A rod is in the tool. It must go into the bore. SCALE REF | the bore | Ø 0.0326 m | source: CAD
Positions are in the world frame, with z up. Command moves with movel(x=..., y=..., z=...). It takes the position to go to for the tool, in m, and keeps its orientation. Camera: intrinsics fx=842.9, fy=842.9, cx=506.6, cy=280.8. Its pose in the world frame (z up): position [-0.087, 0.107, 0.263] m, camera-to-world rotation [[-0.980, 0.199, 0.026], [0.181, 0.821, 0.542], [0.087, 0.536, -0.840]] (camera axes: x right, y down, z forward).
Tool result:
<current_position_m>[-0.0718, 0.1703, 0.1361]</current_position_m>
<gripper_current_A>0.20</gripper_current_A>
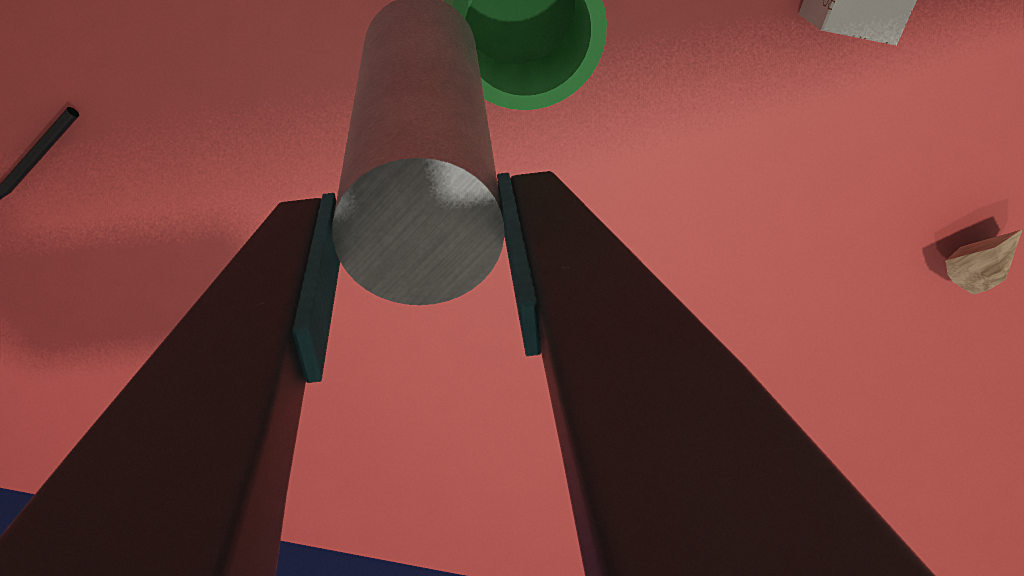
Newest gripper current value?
0.20 A
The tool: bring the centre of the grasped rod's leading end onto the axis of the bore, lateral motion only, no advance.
movel(x=-0.0986, y=0.1744, z=0.1361)
